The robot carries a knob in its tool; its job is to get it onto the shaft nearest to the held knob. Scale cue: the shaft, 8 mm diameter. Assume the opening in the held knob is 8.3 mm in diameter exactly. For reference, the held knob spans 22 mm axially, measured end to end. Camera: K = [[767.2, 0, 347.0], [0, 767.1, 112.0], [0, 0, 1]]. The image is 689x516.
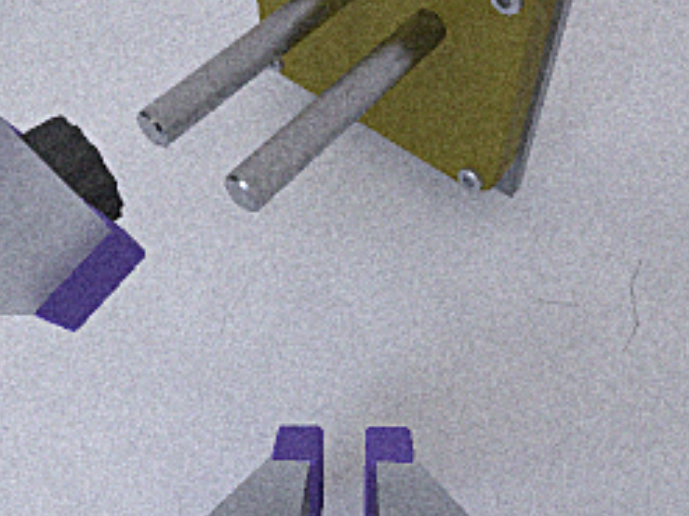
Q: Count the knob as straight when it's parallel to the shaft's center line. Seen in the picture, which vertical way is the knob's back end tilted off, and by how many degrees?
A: Up, 6°

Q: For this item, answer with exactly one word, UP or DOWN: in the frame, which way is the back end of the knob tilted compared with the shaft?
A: UP

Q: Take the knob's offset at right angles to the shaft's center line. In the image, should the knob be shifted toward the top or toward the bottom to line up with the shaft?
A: Toward the bottom

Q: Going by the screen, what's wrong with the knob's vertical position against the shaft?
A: It's high
